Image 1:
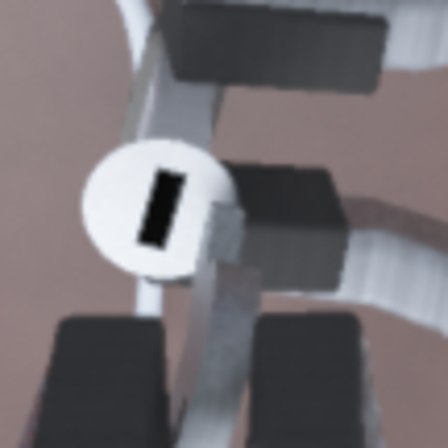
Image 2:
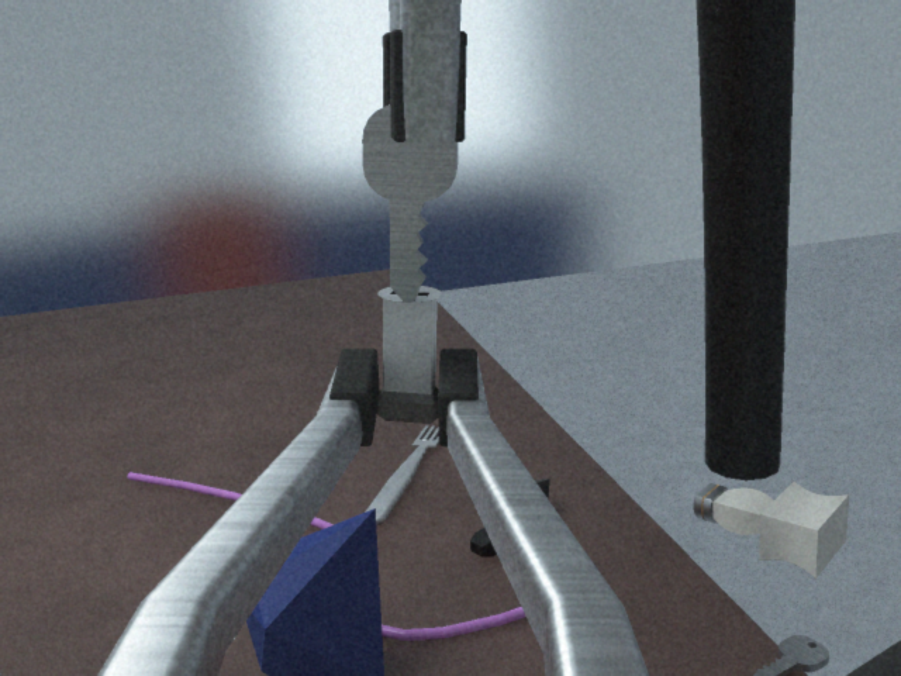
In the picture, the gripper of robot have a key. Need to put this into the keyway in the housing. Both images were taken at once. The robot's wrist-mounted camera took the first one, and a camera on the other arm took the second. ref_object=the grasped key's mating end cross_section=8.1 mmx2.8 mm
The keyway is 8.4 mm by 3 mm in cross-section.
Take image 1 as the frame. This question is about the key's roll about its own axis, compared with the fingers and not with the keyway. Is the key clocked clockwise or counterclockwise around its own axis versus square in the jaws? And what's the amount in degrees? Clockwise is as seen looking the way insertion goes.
Clockwise, 17°
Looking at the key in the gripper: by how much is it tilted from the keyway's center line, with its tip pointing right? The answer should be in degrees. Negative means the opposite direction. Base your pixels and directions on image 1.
0
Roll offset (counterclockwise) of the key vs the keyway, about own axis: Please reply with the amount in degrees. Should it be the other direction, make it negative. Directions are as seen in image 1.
0
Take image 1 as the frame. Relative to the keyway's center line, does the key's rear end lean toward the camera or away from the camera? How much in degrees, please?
0°
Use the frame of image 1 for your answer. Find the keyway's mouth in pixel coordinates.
(161,209)
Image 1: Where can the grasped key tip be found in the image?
(222,215)
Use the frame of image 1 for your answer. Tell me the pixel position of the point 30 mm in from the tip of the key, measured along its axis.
(207,383)
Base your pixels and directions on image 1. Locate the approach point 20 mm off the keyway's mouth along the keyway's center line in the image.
(146,315)
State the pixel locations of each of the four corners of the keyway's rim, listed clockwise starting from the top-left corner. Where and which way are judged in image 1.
(156,165), (188,173), (165,252), (134,244)
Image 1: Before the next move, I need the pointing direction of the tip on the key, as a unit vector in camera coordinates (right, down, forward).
[0.01, -0.47, 0.88]
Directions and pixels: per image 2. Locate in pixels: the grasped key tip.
(409,299)
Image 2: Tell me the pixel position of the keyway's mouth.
(410,293)
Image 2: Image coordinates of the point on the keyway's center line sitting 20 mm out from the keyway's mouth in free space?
(410,202)
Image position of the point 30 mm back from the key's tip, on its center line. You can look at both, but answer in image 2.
(410,157)
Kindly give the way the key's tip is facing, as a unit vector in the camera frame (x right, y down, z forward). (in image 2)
[-0.02, 0.95, 0.32]
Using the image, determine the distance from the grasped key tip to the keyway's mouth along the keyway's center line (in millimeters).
0.2 mm
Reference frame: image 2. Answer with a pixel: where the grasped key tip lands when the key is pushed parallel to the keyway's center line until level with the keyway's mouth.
(409,300)
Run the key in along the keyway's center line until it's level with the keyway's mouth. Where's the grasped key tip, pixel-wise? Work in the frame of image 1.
(222,215)
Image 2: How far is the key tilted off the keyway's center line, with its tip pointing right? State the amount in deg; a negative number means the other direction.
0
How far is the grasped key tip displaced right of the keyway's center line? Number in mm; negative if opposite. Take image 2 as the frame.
0.0
